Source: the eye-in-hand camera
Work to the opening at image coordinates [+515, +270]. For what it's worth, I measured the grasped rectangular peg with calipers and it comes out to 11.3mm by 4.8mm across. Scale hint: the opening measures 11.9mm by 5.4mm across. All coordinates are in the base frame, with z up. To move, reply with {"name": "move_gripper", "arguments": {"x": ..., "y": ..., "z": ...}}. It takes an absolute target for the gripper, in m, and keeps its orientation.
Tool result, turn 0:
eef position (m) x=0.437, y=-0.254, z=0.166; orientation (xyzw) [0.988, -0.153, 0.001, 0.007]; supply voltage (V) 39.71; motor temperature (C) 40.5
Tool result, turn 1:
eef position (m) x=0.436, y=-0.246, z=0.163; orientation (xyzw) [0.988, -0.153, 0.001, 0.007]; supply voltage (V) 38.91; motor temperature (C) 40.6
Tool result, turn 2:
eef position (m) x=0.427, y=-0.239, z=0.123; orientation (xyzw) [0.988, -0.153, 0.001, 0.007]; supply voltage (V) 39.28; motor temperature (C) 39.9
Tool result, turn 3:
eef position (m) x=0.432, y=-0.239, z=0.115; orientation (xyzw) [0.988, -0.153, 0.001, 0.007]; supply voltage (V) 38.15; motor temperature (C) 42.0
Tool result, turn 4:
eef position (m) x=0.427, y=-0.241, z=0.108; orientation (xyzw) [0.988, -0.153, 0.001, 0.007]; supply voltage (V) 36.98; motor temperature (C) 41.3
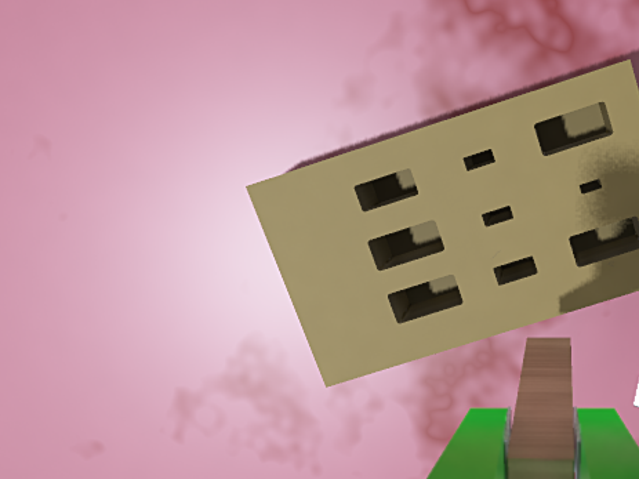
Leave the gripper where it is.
{"name": "move_gripper", "arguments": {"x": 0.427, "y": -0.241, "z": 0.108}}

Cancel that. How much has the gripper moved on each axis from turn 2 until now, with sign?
x=0.000, y=-0.002, z=-0.015
